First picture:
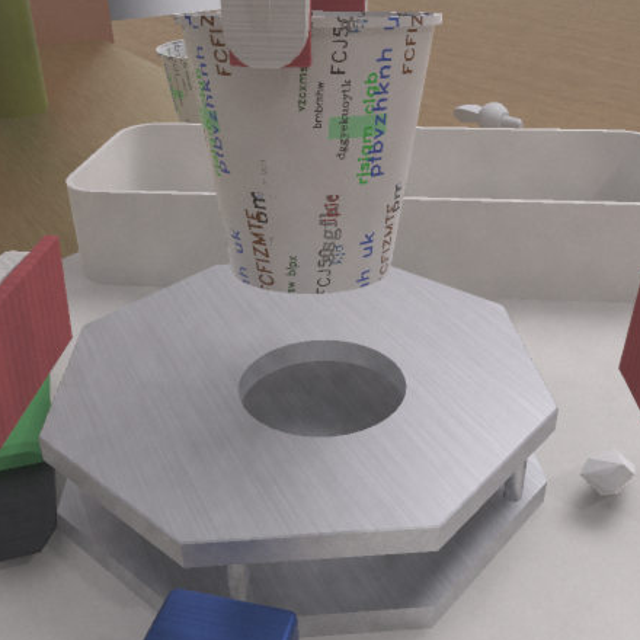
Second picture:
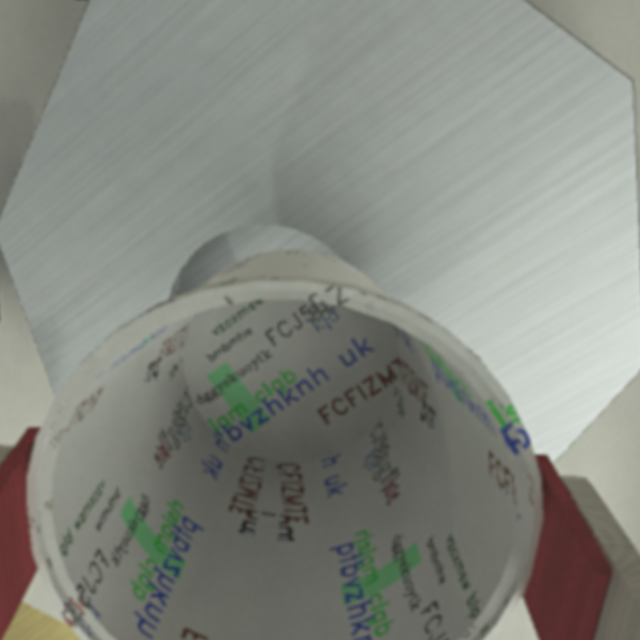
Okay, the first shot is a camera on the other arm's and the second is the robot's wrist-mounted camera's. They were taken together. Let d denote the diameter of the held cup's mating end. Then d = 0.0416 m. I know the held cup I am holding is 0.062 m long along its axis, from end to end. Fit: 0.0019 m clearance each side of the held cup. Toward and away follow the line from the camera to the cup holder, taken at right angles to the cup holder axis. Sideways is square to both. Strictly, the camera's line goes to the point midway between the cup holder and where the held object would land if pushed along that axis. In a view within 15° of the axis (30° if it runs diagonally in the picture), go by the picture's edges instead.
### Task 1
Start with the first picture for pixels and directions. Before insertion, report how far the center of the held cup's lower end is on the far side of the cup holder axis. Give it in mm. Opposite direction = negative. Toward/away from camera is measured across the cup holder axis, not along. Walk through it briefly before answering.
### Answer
The first picture: leading end at [311, 266], cup holder at [322, 384]
The second picture: leading end at [291, 363], cup holder at [266, 331]
Let g be the gap along the axis, d the offset away from the first picture's camera, and s the offset to the right in the first picture
s ≈ -2.1 mm
In the first picture it looks 31.0 mm out along the axis: 0.82 g + 0.57 d = 31.0
In the second picture it looks 2.8 mm out along the axis: 0.35 g - 0.6 d + 0.72 s = 2.8
Solving: g = 30.5 mm, d = 10.6 mm
Final answer: 10.6
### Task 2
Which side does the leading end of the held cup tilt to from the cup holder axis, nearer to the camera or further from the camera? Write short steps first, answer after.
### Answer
If it were straight, the held cup would be seen about 64° from end-on
It's seen about 71° from end-on
Its back end leans 71 - 64 = 7° further from the camera, so its leading end points nearer to the camera
Final answer: Nearer
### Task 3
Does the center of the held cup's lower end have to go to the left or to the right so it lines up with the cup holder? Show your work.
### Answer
Leading end at [311, 266], cup holder at [322, 384]
Gap along the axis ≈ 30.4 mm
Pushed straight in, it lands at [314, 362]
Its miss has a component of 7.7 px to the left
Scale that way ≈ 3.62 px/mm
Offset = 7.7 / 3.62 = 2.1 mm
Final answer: Right
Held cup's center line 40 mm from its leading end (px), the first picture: [309, 110]
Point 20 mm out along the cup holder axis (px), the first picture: [320, 320]
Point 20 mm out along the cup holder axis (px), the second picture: [248, 362]
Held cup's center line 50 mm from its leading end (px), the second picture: [284, 489]
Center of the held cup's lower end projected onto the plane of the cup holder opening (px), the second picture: [312, 315]
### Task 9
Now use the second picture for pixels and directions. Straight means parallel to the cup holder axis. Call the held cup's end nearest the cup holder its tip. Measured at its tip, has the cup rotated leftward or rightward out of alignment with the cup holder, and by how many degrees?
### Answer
Leftward, 7°
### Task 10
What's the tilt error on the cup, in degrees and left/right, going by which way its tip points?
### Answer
7° left
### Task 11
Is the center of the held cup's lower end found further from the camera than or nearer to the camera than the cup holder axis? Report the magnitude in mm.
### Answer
Nearer, 8.1 mm
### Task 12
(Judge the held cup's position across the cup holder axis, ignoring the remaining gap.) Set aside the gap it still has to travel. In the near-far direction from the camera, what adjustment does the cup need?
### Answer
Move it farther from the camera.
